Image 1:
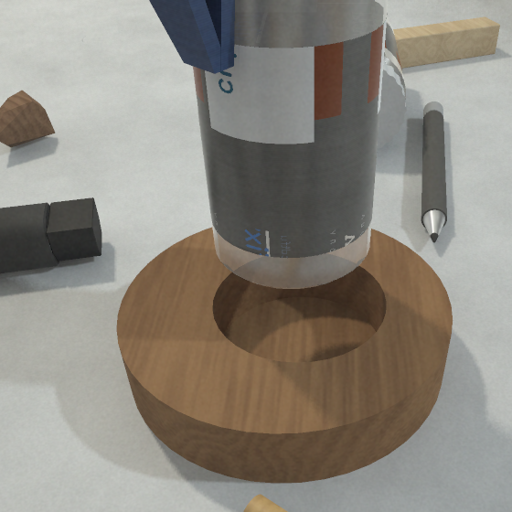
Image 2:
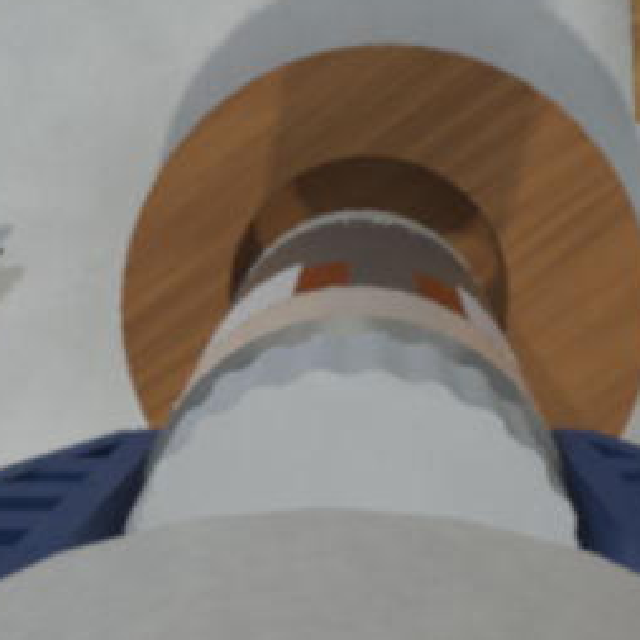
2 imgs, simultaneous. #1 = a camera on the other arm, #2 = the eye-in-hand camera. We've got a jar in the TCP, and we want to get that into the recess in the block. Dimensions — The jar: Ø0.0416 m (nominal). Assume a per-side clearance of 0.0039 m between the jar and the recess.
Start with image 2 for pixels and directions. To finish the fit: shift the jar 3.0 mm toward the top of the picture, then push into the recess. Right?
Yes. It's already straight, so go ahead.
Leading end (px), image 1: (292, 245)
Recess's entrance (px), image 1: (299, 301)
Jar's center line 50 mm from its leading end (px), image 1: (287, 55)
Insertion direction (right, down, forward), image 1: [0.01, 0.74, 0.67]
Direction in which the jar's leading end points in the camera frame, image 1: [0.01, 0.74, 0.67]
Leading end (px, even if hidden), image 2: (361, 337)
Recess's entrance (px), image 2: (369, 295)
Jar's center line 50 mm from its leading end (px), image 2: (357, 451)
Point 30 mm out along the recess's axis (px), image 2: (368, 340)
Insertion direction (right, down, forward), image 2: [0.00, -0.03, 1.00]
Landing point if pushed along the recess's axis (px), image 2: (362, 312)
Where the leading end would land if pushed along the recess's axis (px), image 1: (294, 294)
